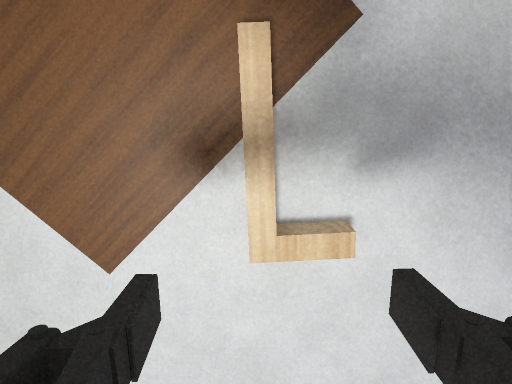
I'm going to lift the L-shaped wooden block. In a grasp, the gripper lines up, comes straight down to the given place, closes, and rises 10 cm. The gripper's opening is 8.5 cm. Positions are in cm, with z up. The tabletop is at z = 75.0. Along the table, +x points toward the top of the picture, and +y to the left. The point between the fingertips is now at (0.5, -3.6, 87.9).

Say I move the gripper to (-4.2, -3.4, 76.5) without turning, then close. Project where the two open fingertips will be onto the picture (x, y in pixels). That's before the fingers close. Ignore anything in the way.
(198, 270) and (319, 268)

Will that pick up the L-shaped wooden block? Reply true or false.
false
